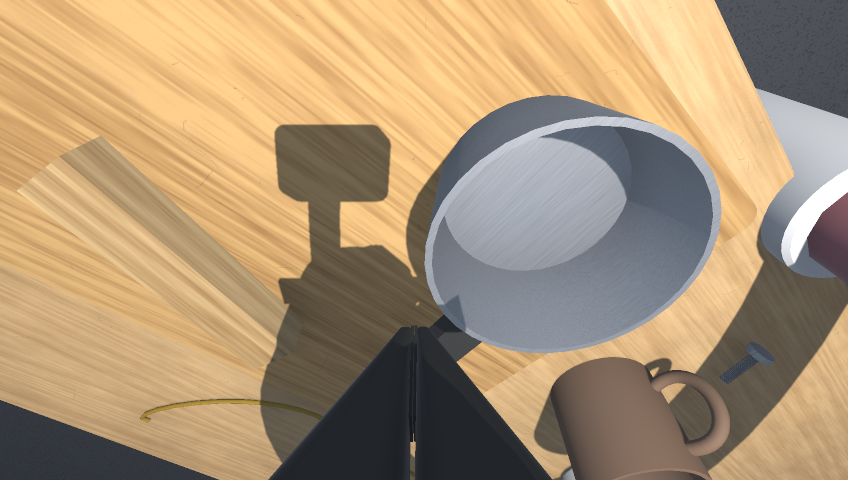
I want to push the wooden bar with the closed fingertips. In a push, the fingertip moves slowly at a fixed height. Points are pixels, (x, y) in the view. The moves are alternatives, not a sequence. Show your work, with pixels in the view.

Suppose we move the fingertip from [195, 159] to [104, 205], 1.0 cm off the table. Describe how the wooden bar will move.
Center of mass: [188, 269]
Looking along the push, its line passes 5.5 cm right of the center of mass.
Pushing on the right turns it counterclockwise.
Answer: It slides, and turns counterclockwise by about 25° (seen from above).

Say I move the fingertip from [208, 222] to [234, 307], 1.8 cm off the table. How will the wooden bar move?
Center of mass: [188, 269]
Looking along the push, its line passes 2.4 cm left of the center of mass.
Pushing on the left turns it clockwise.
Answer: It slides, and turns clockwise by about 15° (seen from above).

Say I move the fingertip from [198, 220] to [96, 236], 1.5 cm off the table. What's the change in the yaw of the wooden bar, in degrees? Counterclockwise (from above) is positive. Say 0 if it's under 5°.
Center of mass: [188, 269]
Looking along the push, its line passes 3.3 cm right of the center of mass.
Pushing on the right turns it counterclockwise.
Answer: 33

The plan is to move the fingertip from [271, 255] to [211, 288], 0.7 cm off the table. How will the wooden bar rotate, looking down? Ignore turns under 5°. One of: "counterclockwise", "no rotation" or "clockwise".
Center of mass: [188, 269]
Looking along the push, its line passes 2.3 cm left of the center of mass.
Pushing on the left turns it clockwise.
Answer: clockwise

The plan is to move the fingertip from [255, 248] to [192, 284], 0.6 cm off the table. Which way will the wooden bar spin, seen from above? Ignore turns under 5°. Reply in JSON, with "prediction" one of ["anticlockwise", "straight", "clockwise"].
Center of mass: [188, 269]
Looking along the push, its line passes 1.3 cm left of the center of mass.
Pushing on the left turns it clockwise.
Answer: {"prediction": "clockwise"}
